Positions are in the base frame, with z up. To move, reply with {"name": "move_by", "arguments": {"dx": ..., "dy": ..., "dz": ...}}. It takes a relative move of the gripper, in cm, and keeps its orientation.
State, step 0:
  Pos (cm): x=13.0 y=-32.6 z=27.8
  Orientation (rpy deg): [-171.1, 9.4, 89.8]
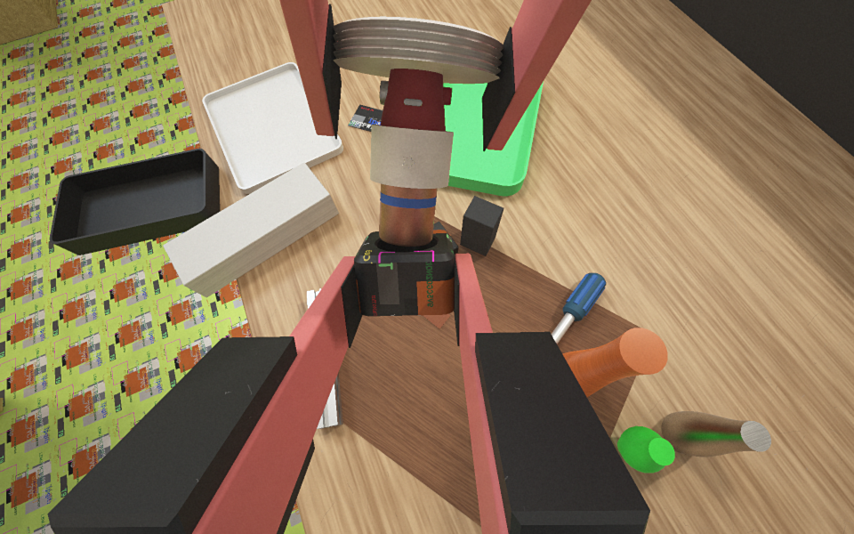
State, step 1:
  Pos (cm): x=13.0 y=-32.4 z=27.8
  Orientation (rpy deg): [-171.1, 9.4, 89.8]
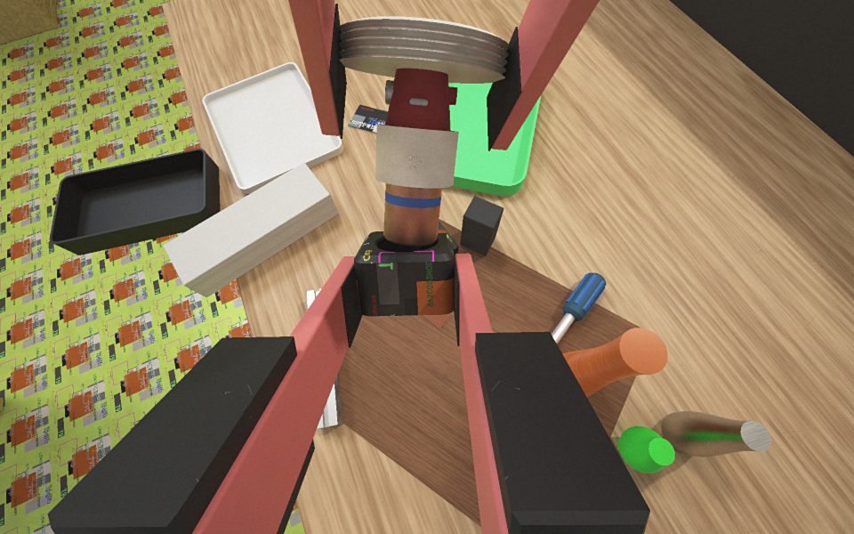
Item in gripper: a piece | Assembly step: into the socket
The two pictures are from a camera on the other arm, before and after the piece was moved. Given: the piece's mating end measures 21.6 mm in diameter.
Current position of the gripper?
x=13.0 y=-32.4 z=27.8
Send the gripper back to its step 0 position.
{"name": "move_by", "arguments": {"dx": 0.0, "dy": -0.2, "dz": 0.0}}
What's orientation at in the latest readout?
[-171.1, 9.4, 89.8]
